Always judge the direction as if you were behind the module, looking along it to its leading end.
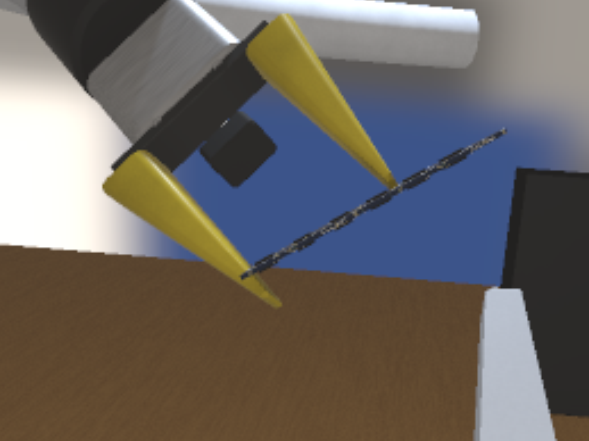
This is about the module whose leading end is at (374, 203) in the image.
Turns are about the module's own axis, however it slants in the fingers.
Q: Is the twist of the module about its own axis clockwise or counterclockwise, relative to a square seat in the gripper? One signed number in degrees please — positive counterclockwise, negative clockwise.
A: 15
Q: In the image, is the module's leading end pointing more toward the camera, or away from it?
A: toward
